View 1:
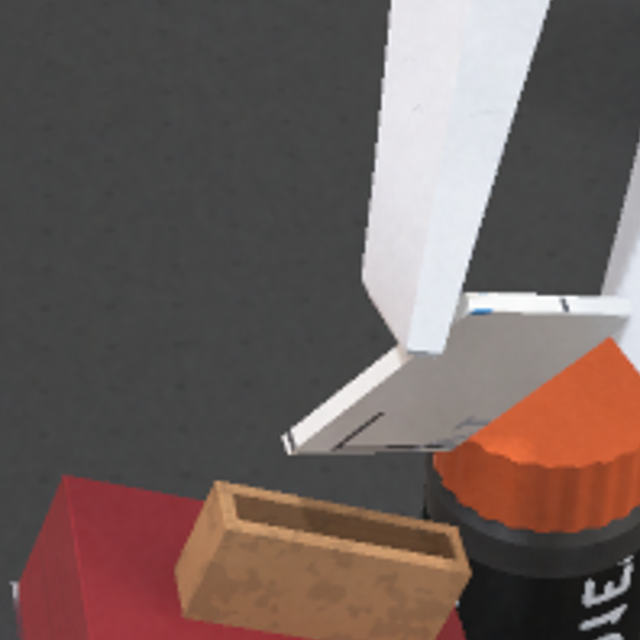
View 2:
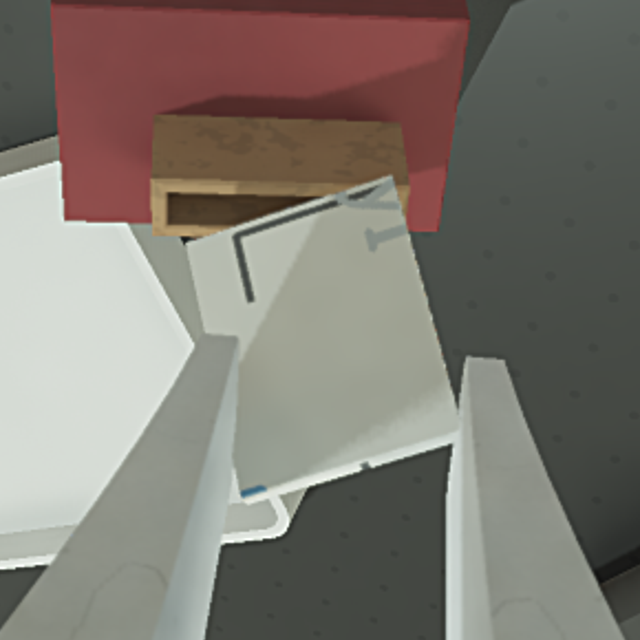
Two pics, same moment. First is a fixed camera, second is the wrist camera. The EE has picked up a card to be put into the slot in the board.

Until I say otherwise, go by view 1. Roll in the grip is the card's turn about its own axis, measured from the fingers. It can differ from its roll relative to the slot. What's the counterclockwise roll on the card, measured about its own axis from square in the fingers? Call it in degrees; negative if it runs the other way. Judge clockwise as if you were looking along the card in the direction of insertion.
15

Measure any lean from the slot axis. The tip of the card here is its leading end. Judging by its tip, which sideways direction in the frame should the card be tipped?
Right

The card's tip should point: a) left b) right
b

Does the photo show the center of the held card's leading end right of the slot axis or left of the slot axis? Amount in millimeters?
2 mm left

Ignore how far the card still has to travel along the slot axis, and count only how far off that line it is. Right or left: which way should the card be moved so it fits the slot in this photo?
right

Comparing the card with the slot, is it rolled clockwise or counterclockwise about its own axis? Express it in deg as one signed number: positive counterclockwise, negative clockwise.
20

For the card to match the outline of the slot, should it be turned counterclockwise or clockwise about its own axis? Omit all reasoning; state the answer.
Clockwise

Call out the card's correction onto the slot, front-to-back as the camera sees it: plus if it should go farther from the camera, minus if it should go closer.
-5 mm

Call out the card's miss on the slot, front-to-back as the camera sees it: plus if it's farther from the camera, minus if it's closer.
+5 mm

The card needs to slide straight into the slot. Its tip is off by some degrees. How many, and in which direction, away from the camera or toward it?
13 degrees, away from the camera.

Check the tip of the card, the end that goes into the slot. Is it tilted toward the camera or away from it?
Away from it
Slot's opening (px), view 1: (346,525)
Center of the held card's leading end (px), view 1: (368,444)
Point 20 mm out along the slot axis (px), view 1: (418,386)
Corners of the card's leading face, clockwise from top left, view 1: (281,437), (444,434), (450,451), (287,455)
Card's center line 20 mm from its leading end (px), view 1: (481,359)
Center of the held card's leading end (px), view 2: (289,213)
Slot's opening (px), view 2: (279,213)
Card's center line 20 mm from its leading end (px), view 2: (328,369)
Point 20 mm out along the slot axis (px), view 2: (285,321)
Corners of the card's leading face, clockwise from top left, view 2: (185,242), (391,173), (395,184), (191,251)
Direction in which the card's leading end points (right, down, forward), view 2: [-0.21, -0.91, 0.36]
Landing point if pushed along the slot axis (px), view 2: (287,174)
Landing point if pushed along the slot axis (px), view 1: (342,495)

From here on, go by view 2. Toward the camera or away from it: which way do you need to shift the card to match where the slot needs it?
Away

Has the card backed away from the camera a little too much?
No

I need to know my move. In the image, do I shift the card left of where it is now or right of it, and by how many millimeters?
Left of it, 1 mm

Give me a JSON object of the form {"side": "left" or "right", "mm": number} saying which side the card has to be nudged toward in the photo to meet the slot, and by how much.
{"side": "left", "mm": 1}
